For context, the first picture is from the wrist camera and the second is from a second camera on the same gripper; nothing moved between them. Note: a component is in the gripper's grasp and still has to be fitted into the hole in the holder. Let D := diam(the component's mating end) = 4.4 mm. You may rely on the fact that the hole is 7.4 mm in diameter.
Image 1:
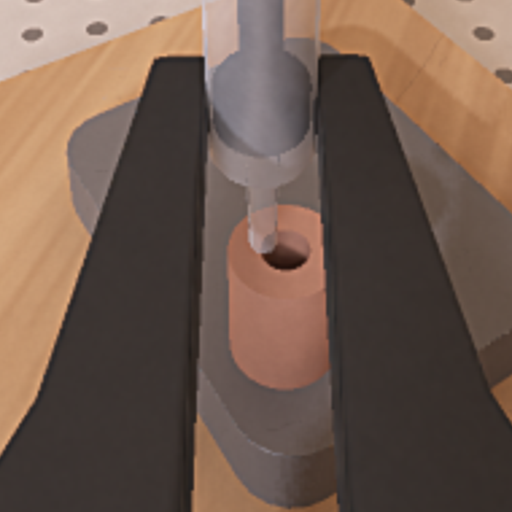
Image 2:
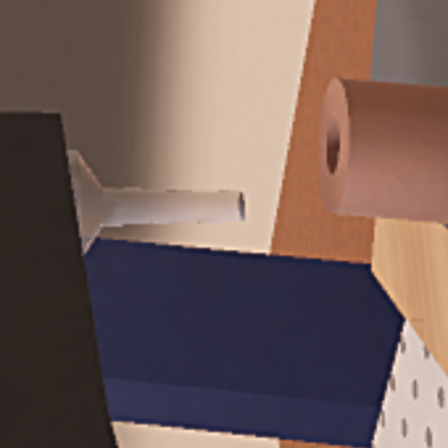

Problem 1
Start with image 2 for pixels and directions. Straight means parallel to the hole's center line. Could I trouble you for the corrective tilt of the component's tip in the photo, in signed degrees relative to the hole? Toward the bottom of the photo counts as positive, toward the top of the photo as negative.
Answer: +5°
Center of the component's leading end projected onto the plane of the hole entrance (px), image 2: (337, 215)
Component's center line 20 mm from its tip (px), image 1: (262, 143)
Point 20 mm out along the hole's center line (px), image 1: (287, 148)
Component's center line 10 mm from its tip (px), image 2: (160, 206)
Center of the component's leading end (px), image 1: (263, 241)
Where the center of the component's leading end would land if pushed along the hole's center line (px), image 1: (263, 299)
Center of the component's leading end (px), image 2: (241, 206)

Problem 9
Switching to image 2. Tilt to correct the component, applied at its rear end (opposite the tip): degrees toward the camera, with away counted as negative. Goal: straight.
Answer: -4°

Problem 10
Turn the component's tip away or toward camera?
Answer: toward
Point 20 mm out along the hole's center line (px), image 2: (173, 131)

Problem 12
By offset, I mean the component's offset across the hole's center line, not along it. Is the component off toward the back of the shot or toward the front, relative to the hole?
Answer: Toward the front

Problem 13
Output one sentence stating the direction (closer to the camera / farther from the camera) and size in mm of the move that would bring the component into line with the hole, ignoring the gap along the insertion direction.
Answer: Move it 3.5 mm farther from the camera.
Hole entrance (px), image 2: (332, 144)
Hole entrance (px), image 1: (285, 249)

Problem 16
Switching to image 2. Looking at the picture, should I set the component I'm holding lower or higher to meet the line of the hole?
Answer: higher

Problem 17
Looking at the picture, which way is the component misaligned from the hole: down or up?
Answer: Down

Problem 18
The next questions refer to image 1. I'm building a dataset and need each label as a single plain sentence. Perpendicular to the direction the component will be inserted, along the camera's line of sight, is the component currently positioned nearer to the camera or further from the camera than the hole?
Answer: It is positioned nearer to the camera.

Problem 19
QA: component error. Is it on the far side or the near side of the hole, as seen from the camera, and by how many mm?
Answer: Near side, 8.6 mm
